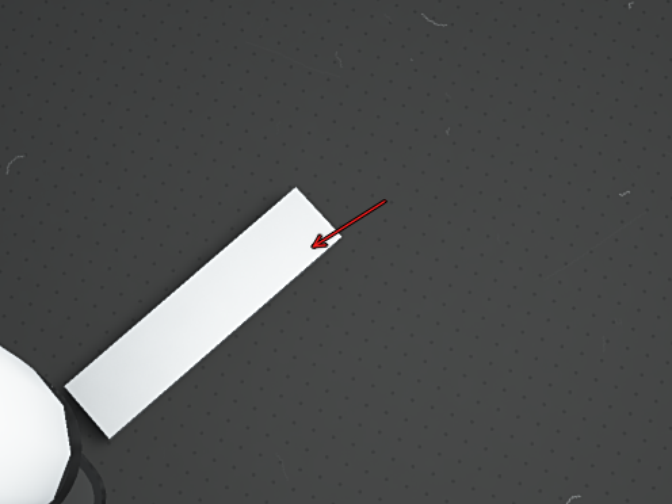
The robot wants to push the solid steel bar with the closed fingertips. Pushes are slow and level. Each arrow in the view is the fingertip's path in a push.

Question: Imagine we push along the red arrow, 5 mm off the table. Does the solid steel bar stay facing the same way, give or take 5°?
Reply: Yes
